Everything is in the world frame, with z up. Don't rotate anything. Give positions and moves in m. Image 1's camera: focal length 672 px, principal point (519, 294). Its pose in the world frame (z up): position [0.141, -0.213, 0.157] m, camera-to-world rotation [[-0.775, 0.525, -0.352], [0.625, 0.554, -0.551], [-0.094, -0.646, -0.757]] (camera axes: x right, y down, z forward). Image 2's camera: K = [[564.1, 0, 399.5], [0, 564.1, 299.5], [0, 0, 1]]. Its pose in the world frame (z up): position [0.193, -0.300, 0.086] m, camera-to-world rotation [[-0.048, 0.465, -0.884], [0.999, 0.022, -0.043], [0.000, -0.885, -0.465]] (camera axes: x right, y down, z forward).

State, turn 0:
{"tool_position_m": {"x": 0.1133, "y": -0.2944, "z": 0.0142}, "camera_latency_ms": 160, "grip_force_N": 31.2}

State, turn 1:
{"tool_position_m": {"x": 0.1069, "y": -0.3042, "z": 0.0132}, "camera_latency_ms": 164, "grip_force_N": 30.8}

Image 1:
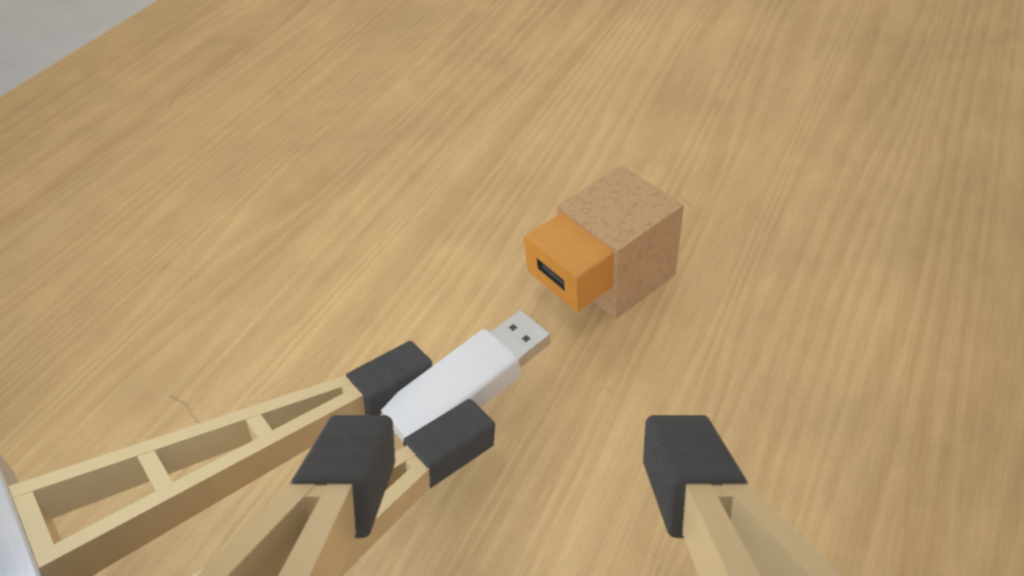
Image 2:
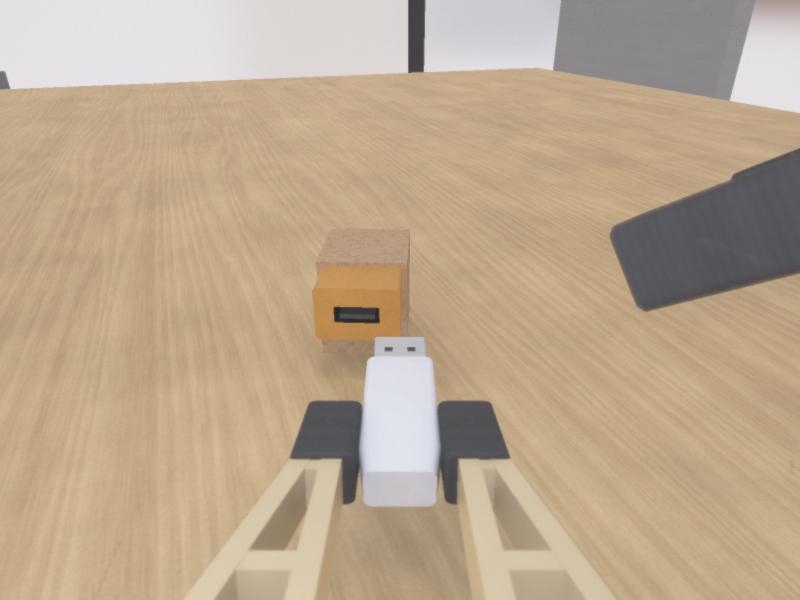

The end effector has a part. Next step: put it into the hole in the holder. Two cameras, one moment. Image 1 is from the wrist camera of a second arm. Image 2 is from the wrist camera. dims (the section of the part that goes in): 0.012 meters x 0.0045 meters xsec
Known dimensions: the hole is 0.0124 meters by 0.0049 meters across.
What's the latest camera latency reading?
164 ms

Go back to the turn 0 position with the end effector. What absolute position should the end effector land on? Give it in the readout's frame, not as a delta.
{"x": 0.1133, "y": -0.2944, "z": 0.0142}
